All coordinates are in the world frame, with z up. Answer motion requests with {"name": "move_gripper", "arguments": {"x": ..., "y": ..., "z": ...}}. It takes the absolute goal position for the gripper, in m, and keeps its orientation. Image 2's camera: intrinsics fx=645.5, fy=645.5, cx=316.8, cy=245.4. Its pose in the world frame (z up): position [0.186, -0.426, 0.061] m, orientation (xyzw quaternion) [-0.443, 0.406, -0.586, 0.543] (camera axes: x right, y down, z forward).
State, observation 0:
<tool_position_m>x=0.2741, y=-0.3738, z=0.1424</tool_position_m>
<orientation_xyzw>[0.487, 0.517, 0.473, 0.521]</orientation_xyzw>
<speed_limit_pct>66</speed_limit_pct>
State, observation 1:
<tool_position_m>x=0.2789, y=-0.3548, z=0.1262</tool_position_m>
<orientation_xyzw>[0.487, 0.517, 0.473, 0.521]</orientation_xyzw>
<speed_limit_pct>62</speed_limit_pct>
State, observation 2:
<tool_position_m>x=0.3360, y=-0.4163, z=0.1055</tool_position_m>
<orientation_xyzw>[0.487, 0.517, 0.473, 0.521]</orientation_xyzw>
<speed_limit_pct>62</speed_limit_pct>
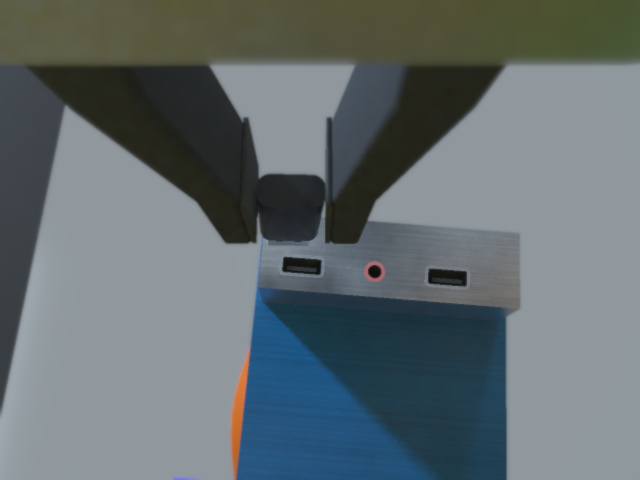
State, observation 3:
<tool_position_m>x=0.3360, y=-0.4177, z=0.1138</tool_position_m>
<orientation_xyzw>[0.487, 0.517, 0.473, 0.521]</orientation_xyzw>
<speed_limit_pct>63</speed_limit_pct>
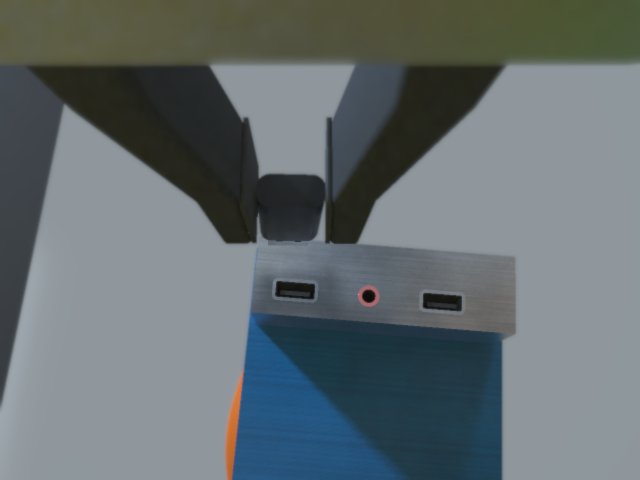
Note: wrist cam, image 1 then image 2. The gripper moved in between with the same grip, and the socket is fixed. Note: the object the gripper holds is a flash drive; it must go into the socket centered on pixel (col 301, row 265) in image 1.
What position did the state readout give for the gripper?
x=0.3360, y=-0.4177, z=0.1138
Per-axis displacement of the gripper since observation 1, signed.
x=0.0571, y=-0.0629, z=-0.0124
